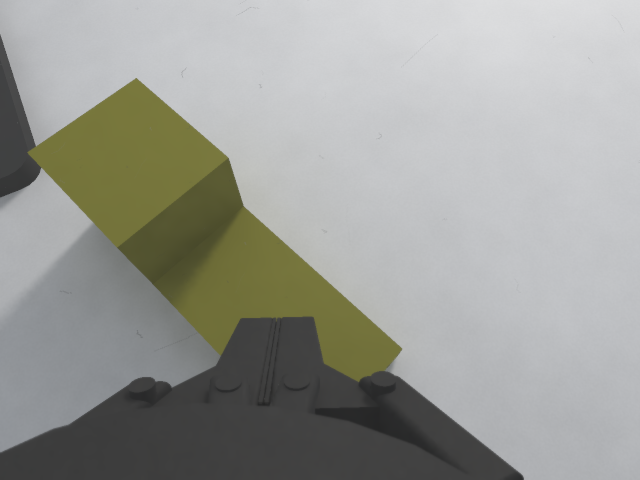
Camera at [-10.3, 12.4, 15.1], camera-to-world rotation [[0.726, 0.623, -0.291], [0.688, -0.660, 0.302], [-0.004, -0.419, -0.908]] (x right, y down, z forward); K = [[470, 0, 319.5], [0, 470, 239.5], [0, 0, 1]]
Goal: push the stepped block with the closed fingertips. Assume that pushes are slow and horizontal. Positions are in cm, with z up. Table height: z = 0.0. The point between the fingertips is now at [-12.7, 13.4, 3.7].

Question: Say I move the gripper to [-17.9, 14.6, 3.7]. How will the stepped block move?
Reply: It slides along with almost no turn.

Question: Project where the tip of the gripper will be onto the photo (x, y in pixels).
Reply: [181, 191]

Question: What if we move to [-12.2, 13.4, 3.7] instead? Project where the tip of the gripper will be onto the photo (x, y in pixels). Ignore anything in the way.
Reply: [293, 363]

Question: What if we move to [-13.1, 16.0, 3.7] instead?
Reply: [337, 267]

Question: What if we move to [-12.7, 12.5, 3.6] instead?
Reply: [251, 376]

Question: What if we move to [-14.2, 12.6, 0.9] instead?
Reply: [231, 355]
